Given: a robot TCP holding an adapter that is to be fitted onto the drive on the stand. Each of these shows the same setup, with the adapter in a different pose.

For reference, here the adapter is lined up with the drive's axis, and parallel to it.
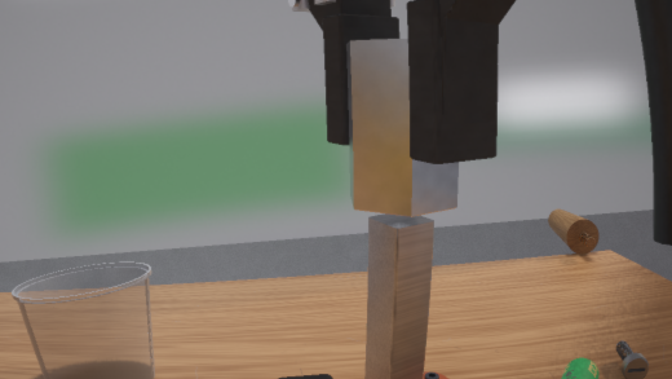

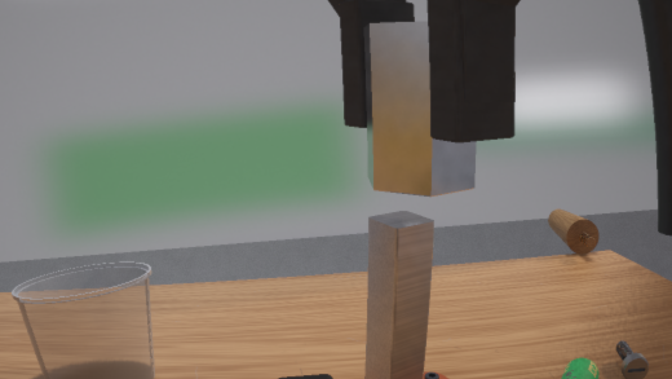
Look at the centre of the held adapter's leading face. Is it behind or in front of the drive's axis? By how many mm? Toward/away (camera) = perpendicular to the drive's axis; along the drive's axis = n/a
behind, 3.2 mm
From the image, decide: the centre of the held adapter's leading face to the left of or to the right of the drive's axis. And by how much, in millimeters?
right, 4.5 mm
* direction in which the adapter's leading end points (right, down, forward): [0.06, 0.95, 0.32]

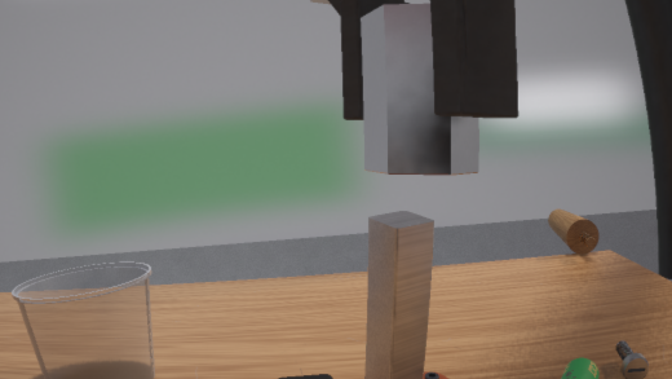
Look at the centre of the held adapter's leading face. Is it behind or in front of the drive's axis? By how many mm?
behind, 2.0 mm
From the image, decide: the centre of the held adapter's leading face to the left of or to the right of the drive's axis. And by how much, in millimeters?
right, 4.9 mm
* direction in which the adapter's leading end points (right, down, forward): [0.03, 0.98, 0.19]
